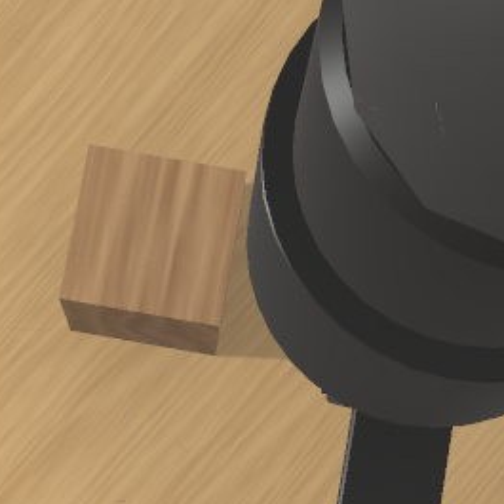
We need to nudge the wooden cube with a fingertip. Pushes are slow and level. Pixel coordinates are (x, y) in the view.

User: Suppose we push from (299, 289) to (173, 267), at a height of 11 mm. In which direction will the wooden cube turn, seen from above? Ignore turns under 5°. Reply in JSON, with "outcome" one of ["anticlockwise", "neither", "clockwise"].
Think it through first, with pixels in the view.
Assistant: In the view, it goes mostly left.
The center of mass is at (154, 254). Projected to the push's height, it's at (155, 264).
The push's line passes through the center of mass.
Pushing left, through the center of mass, slides it with almost no turn.
Answer: {"outcome": "neither"}
